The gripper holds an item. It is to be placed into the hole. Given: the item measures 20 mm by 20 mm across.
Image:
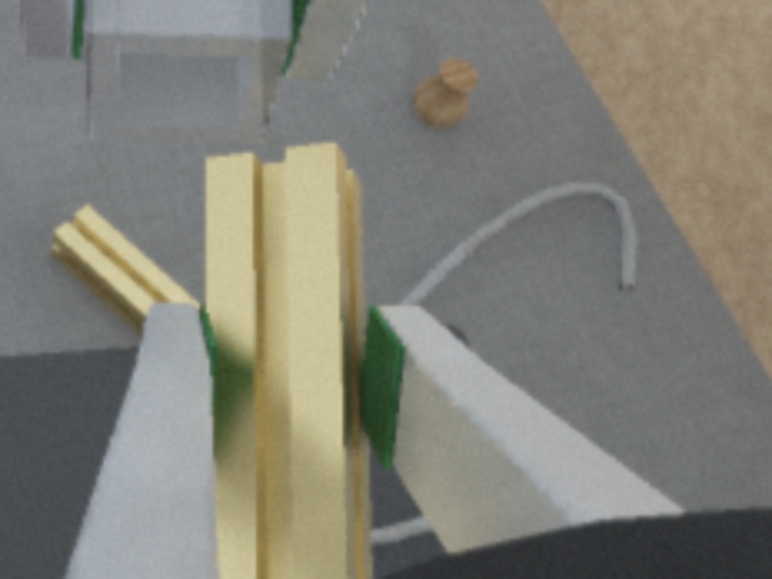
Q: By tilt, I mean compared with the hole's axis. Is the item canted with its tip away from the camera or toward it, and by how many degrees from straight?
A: Tip toward the camera, 9°
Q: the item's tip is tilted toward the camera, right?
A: yes
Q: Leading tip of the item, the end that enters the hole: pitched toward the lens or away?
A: Toward the lens
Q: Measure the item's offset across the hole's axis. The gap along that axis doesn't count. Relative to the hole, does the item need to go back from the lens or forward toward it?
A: Forward toward the lens, 6.5 mm.
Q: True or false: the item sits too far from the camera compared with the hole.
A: True
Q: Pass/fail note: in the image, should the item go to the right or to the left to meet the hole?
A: To the left
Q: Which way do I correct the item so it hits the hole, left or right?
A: left
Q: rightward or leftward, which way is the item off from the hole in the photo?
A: rightward
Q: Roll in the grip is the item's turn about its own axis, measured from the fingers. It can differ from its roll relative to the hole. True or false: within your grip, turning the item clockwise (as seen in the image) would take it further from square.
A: False
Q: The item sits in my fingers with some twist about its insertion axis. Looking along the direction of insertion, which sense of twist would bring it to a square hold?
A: Clockwise
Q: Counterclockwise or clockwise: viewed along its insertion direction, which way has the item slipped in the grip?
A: It has slipped counterclockwise in the grip.
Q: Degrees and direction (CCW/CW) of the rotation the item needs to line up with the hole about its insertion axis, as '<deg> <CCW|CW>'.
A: 24 CW
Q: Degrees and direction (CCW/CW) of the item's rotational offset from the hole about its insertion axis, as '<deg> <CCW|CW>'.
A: 24 CCW
